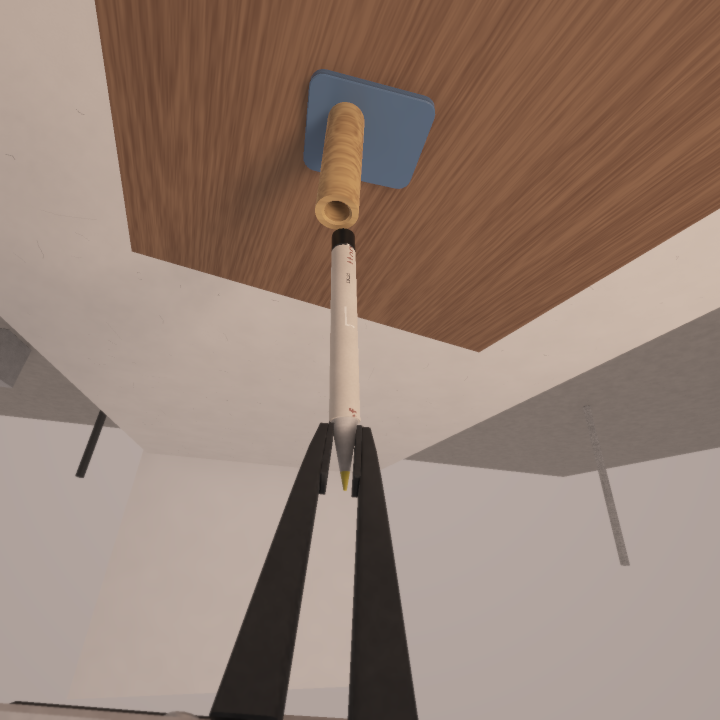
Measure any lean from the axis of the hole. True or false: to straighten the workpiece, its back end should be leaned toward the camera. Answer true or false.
false

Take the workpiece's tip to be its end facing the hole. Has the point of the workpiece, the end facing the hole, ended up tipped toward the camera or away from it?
Away from it

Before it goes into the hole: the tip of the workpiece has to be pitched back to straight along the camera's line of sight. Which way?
Toward the lens

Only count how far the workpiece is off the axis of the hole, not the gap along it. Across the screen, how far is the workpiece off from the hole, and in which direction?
4.0 mm to the right

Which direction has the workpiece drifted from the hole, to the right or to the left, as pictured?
It has drifted to the right.

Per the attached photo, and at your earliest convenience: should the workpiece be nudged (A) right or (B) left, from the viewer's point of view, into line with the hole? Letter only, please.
B

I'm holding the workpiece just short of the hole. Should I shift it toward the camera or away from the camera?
I should shift it toward the camera.

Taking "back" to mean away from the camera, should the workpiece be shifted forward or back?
forward

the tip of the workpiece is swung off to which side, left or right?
left

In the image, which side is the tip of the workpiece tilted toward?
Left
